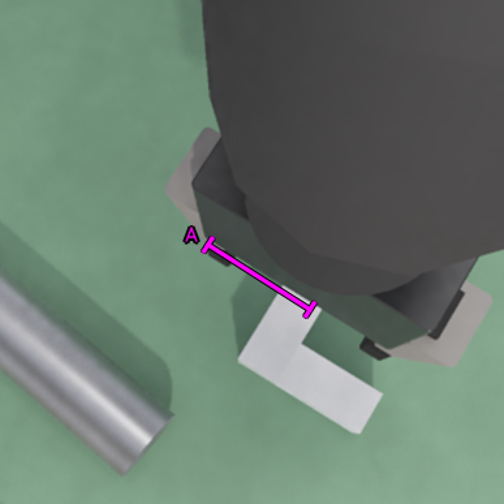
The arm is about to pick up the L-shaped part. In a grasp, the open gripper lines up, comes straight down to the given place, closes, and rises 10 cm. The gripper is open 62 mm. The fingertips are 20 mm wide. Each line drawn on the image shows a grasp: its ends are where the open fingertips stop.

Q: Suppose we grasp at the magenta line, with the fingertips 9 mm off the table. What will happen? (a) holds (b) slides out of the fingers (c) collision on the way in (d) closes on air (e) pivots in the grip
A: c
